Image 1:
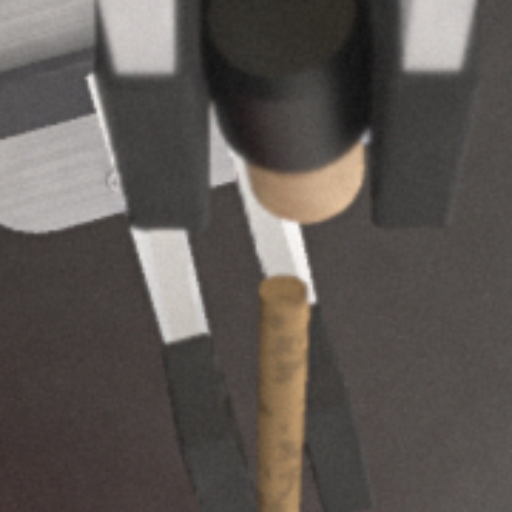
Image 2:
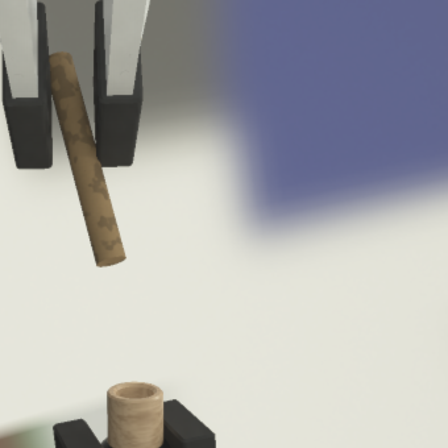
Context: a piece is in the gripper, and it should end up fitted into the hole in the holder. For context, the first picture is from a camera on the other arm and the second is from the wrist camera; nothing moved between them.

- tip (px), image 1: [284, 290]
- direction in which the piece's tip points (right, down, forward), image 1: [0.04, -0.63, -0.78]
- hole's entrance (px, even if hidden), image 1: [305, 172]
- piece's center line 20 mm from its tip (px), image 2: [84, 162]
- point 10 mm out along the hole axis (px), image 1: [313, 223]
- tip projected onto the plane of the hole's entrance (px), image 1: [258, 172]

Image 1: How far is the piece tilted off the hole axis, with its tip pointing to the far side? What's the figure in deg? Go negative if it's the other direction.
25

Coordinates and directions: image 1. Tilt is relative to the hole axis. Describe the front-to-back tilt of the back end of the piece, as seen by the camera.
Leaning toward the camera
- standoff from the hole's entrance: 25.7 mm
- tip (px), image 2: [111, 261]

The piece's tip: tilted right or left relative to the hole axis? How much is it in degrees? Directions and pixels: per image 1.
10 deg right

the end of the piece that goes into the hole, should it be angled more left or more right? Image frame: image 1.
left

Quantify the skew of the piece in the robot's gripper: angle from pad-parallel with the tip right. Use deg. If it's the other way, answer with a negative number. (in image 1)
12

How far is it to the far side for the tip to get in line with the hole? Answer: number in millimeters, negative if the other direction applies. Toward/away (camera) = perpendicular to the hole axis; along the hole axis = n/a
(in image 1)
-1.0
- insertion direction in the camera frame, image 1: [-0.08, -0.22, -0.97]
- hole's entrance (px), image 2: [134, 390]
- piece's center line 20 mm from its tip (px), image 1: [280, 418]
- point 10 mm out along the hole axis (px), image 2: [134, 341]
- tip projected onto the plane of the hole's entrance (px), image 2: [113, 393]

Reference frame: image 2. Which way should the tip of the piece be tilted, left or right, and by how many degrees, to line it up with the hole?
Left, 14 degrees

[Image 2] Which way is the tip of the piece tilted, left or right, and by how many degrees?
Right, 14 degrees
